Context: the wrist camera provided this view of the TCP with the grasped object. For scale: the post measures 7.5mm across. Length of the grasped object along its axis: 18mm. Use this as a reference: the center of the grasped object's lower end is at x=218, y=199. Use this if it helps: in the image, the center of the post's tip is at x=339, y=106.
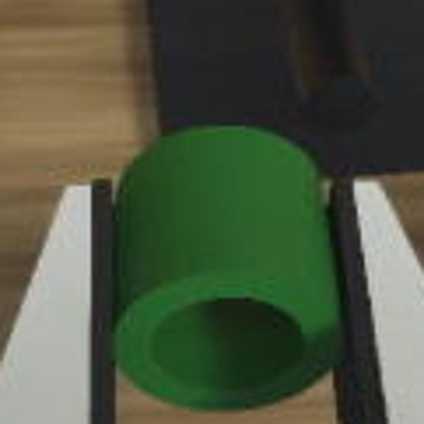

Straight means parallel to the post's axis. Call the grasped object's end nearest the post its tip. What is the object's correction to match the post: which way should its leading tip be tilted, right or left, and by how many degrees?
Left, 2 degrees
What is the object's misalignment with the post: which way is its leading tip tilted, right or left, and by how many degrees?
Right, 2 degrees
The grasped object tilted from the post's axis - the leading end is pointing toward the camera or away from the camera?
toward
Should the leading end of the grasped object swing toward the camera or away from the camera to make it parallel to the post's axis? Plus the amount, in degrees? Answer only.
away, 9°
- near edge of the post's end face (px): x=335, y=76
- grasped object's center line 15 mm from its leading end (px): x=226, y=320
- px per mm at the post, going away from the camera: 7.9
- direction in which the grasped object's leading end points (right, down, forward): [-0.02, -0.72, 0.70]
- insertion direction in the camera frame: [-0.04, -0.60, 0.80]
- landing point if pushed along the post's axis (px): x=211, y=126
